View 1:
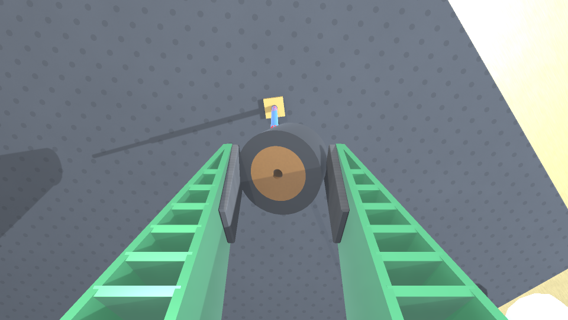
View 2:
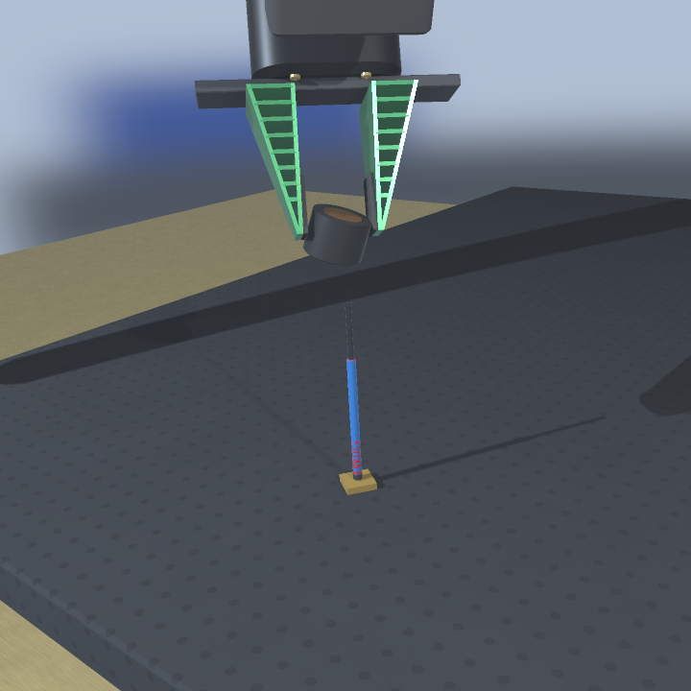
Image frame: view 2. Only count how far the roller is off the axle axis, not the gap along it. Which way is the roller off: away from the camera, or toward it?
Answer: toward
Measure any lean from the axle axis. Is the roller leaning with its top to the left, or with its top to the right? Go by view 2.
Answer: Top to the right
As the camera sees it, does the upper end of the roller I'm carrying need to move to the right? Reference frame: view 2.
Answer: No
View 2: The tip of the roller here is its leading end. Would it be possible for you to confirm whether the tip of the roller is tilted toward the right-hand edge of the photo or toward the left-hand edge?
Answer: It is tilted toward the left-hand edge.
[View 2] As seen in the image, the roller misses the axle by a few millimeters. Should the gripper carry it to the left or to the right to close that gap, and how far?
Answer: To the right, 7 mm
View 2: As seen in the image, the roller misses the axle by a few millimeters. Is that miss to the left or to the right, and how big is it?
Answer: To the left, 7 mm
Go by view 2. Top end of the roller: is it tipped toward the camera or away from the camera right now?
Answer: toward
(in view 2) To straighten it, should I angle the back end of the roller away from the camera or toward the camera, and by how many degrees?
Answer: Away from the camera, 3.9 degrees
